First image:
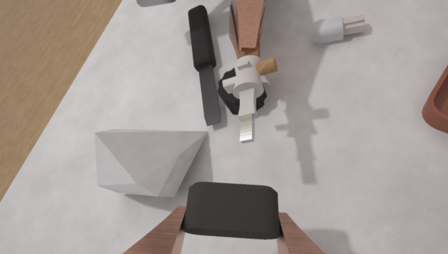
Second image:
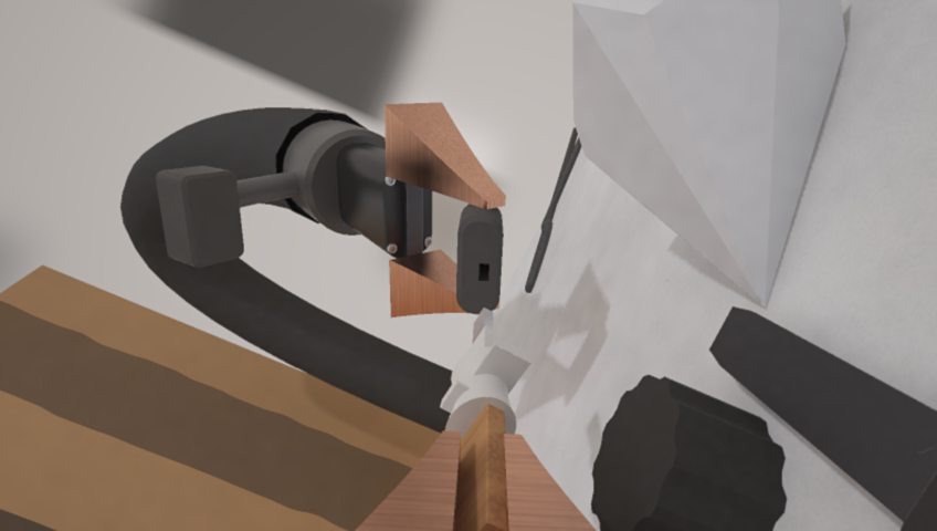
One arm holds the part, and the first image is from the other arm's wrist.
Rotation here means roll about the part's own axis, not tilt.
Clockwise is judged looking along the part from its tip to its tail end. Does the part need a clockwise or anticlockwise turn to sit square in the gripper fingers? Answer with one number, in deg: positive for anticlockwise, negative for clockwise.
-28
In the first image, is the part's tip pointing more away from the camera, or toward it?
toward
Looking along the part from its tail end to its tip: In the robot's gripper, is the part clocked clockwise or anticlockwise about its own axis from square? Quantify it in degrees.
clockwise, 28°
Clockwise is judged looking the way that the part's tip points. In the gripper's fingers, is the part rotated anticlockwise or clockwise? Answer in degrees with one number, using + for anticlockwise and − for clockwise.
-28
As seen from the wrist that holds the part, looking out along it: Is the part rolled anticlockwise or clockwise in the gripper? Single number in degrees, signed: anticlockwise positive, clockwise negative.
-28
